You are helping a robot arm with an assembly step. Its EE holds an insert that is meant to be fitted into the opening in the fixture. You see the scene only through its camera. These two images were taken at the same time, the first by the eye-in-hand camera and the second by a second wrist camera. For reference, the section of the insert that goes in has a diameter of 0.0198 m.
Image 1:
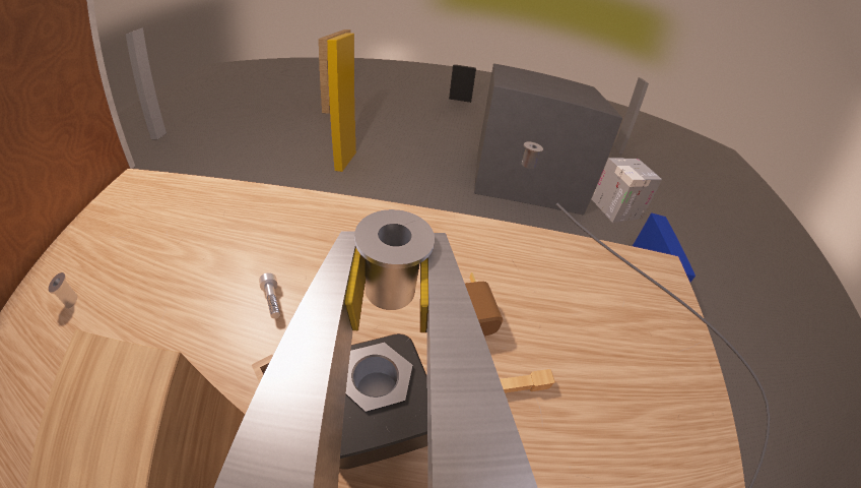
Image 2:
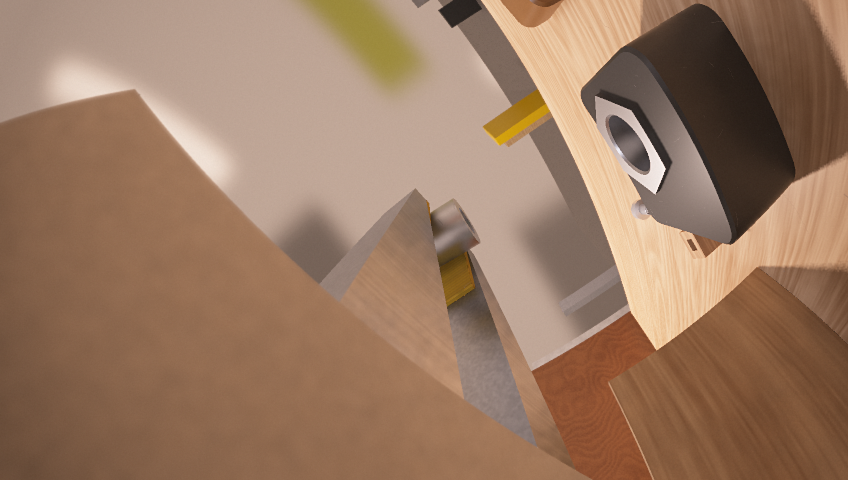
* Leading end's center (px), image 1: (390, 289)
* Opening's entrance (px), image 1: (375, 375)
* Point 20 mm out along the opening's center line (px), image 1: (373, 359)
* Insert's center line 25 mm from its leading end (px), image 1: (394, 244)
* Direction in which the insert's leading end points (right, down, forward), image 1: [-0.14, 0.72, 0.68]
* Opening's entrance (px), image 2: (627, 144)
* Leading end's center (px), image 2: (467, 220)
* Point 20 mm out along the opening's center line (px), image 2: (587, 173)
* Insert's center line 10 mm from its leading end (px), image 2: (444, 234)
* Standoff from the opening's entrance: 67 mm
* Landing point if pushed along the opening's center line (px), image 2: (608, 122)
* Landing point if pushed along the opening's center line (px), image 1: (391, 364)
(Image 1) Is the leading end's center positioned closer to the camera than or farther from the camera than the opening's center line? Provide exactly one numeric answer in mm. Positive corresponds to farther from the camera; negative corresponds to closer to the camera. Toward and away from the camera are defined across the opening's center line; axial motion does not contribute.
+6
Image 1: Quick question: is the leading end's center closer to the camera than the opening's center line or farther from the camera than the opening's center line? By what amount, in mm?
Farther, 6 mm
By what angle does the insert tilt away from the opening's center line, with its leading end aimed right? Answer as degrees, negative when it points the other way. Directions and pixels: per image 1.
-3
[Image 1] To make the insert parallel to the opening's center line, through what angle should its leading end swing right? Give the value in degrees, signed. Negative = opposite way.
+3
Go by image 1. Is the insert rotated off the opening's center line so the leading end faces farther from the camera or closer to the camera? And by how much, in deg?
0 degrees
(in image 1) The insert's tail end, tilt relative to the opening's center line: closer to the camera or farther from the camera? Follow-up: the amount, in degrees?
0 degrees
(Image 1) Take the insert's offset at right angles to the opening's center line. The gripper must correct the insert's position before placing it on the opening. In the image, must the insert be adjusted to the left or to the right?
To the left
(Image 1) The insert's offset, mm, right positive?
9 mm
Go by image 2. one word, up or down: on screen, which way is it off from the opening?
up
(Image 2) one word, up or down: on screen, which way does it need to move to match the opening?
down
